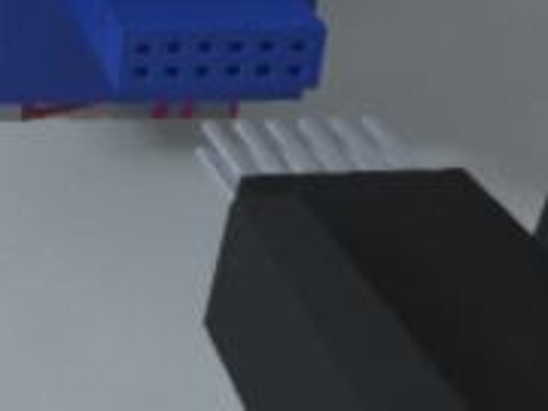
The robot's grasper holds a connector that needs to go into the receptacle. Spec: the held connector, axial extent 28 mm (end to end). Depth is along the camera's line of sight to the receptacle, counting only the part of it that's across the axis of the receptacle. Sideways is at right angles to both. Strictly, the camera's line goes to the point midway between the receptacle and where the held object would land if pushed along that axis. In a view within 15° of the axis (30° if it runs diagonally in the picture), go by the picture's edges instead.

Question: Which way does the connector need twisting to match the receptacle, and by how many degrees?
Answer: Counterclockwise, 4°

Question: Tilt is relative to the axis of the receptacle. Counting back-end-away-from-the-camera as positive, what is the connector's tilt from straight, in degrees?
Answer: 4 degrees

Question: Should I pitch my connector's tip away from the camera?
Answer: Yes.

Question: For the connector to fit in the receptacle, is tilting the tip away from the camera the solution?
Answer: Yes

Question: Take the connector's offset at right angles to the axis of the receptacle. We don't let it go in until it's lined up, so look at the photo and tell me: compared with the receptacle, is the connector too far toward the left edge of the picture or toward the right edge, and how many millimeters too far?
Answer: Toward the right edge, 1 mm

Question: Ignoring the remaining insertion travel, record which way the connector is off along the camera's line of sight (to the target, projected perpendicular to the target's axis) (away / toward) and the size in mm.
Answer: Away, 1 mm

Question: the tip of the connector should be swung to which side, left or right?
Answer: right

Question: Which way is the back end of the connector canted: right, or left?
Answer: It's canted right.

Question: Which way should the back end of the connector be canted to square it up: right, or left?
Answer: It should be canted left.
